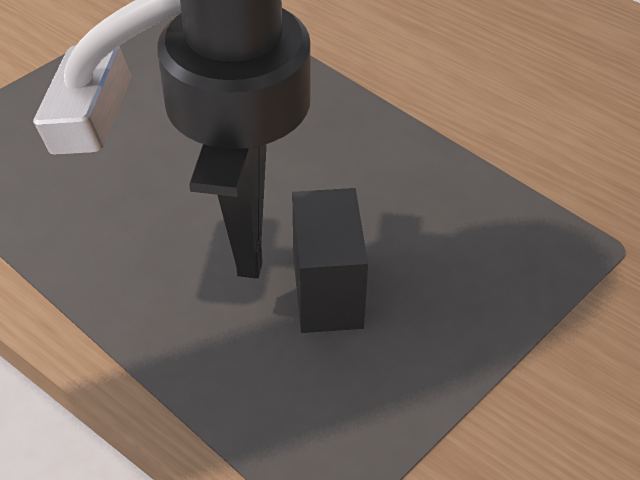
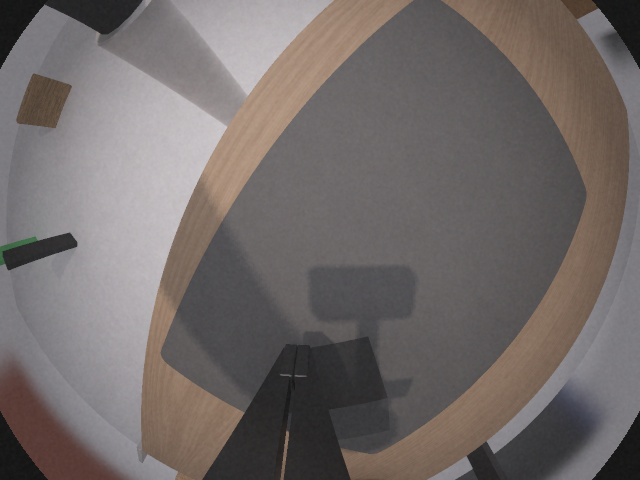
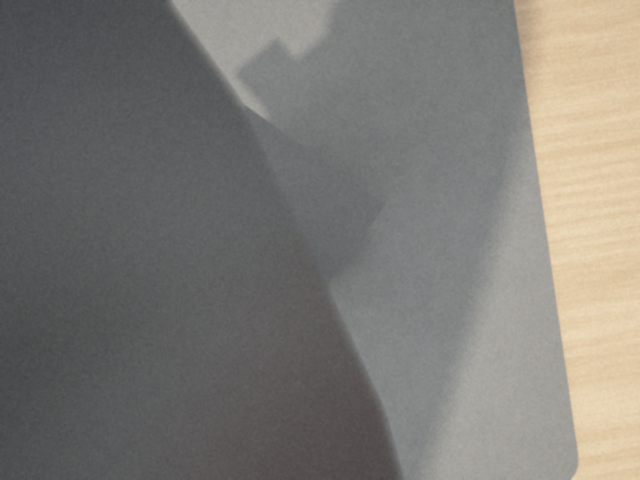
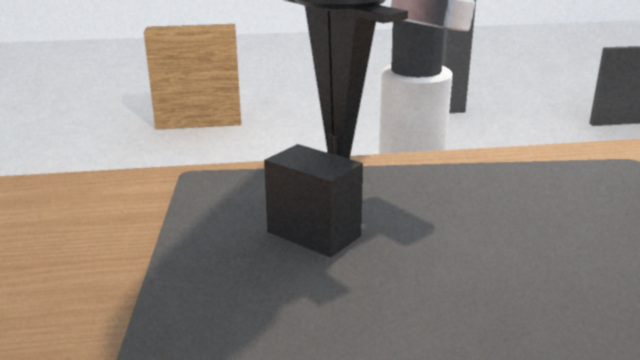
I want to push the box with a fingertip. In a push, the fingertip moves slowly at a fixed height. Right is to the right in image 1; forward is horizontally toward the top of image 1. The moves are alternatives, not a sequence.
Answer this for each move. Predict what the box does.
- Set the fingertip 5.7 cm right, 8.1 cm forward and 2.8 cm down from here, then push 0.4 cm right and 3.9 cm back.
It slides, and turns clockwise by about 15° (seen from above).
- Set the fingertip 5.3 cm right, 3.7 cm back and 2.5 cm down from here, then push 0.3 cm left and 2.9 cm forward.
It slides along with almost no turn.
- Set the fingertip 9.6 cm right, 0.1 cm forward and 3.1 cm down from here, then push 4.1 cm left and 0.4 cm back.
It slides, and turns clockwise by about 20° (seen from above).
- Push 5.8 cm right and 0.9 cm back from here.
It slides, and turns counterclockwise by about 45° (seen from above).
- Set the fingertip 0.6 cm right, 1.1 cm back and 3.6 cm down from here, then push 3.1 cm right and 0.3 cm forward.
It slides, and turns counterclockwise by about 20° (seen from above).
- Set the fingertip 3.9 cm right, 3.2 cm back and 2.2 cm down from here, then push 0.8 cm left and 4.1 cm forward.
It slides, and turns clockwise by about 30° (seen from above).
